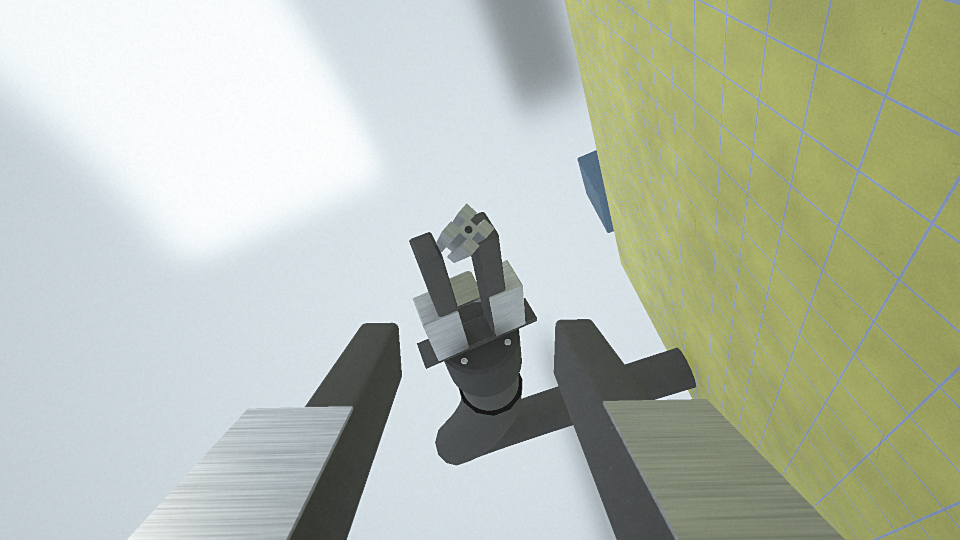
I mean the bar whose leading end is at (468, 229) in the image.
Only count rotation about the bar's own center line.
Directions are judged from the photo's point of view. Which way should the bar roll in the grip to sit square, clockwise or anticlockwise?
Clockwise

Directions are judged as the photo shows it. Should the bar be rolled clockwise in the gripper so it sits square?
Yes

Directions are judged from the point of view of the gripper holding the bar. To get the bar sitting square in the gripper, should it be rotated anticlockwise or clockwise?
Anticlockwise
